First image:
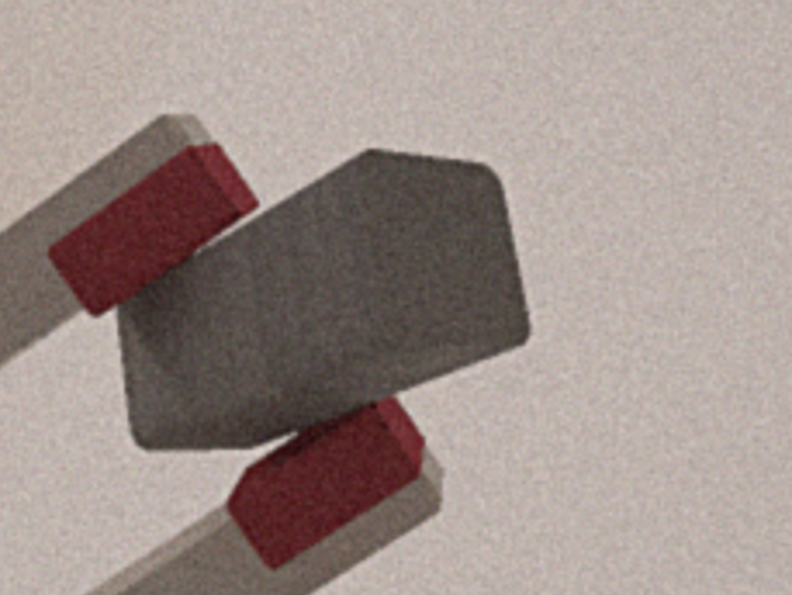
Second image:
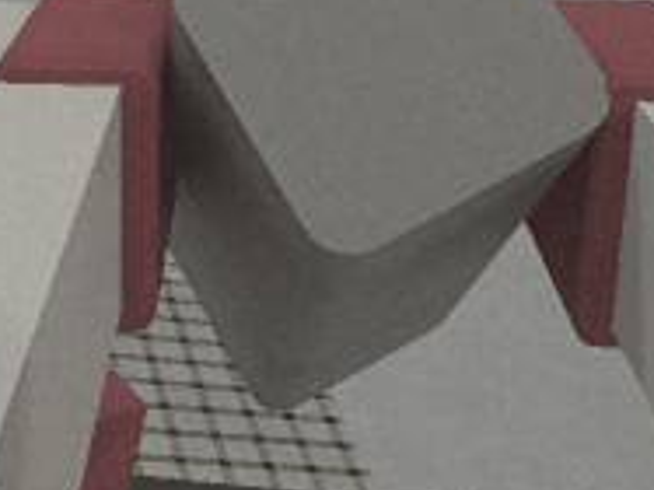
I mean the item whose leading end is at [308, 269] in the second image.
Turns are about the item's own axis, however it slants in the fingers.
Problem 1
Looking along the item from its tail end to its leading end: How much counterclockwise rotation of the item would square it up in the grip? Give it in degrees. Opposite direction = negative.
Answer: -31

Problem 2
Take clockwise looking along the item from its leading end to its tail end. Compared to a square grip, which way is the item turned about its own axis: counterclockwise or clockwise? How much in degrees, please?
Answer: Clockwise, 31°

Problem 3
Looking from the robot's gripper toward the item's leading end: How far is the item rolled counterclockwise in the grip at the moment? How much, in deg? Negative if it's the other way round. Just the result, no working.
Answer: 31

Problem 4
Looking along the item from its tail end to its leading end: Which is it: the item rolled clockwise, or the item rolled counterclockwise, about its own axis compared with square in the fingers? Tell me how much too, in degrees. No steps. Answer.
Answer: Counterclockwise, 31°

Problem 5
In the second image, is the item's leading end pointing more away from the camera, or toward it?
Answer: Away
